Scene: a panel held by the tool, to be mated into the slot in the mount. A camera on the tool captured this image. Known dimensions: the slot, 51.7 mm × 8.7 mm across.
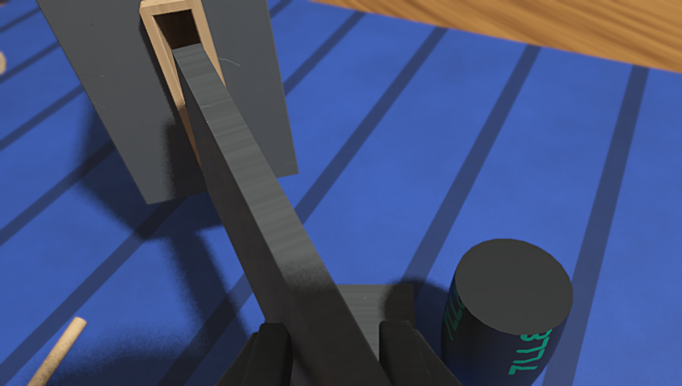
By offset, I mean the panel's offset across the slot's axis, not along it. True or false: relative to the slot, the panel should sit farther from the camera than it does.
False
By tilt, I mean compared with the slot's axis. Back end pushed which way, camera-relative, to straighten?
Toward the camera.
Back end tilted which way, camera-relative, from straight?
Away from the camera.
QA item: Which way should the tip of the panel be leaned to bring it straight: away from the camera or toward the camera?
The tip should be leaned 4° away from the camera.
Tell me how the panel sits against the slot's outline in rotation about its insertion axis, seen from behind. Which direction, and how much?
Clockwise, 5 degrees
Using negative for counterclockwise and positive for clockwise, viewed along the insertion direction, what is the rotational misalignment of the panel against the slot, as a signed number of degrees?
+5°
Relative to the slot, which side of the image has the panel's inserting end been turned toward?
Left
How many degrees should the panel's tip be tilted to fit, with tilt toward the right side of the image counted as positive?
16°
